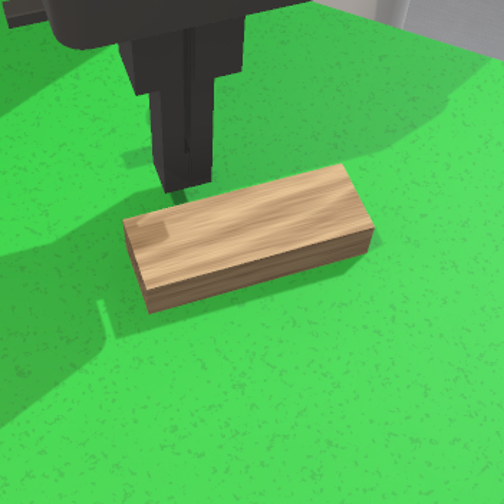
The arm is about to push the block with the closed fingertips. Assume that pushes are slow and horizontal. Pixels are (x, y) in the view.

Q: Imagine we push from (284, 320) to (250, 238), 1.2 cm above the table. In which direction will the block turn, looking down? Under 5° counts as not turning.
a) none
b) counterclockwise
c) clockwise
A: a
